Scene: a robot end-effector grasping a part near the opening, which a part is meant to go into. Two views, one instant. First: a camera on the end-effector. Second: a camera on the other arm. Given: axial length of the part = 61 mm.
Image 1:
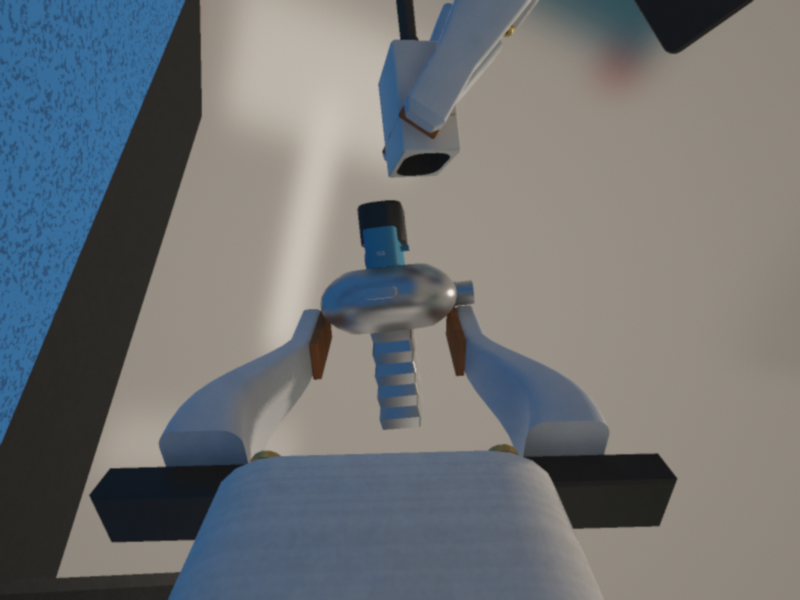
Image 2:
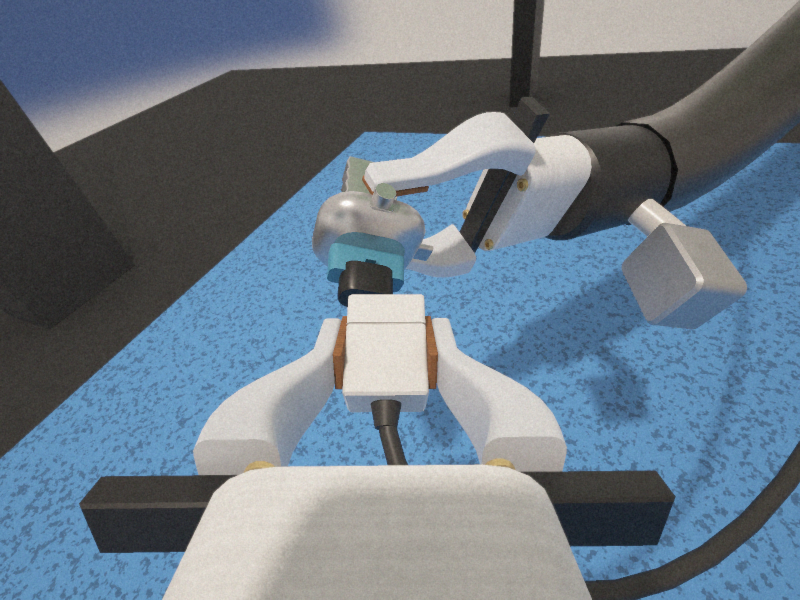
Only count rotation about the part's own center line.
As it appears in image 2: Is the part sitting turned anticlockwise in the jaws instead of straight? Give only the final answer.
no
